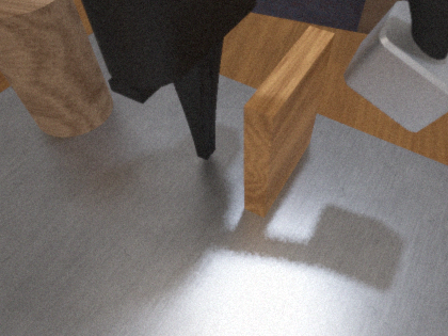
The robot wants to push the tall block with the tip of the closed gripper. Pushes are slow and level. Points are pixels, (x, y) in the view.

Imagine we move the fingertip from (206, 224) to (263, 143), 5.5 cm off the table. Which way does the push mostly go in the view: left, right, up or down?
up

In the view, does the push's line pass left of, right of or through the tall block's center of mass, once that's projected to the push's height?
Through it

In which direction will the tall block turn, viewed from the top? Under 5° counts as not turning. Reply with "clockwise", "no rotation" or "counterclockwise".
no rotation
